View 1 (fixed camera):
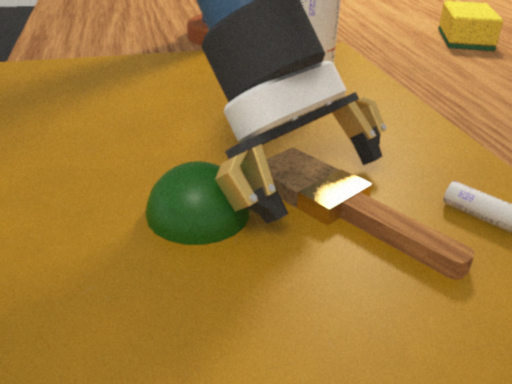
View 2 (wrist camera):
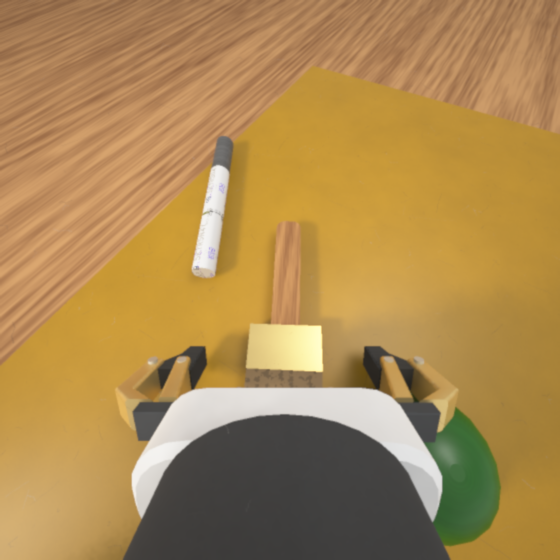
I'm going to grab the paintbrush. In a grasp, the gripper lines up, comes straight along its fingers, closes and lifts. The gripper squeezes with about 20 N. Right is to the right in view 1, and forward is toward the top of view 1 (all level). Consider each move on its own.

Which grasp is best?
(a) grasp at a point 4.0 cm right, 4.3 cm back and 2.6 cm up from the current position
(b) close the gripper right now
(b)

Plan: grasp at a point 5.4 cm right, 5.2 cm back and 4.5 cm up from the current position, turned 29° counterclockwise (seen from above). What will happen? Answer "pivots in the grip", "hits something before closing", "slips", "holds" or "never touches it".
never touches it

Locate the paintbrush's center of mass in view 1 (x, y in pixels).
(341, 200)
